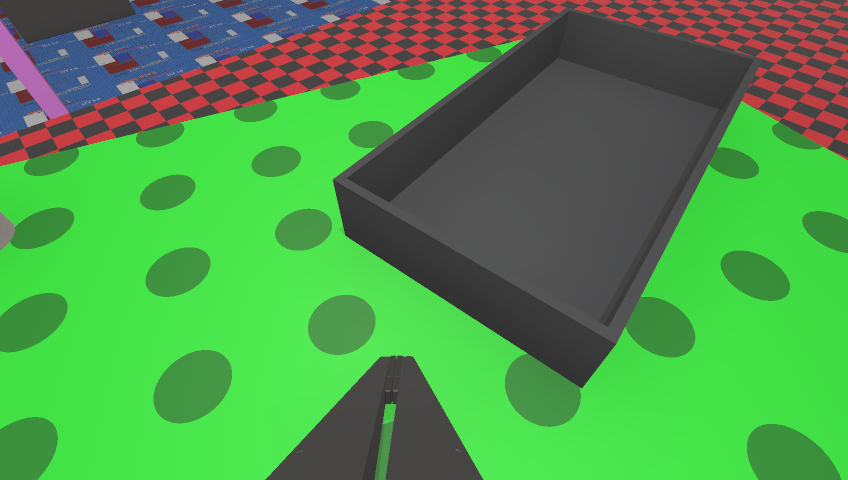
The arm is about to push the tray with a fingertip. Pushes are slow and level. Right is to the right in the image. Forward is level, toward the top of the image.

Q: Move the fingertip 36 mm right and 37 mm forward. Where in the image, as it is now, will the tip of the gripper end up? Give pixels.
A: (484, 277)

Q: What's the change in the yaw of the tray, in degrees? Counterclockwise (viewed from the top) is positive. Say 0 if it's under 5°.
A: 0

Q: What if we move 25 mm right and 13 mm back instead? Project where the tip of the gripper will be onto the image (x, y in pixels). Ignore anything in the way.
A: (466, 396)

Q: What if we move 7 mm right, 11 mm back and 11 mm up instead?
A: (413, 380)

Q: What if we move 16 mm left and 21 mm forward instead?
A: (359, 311)
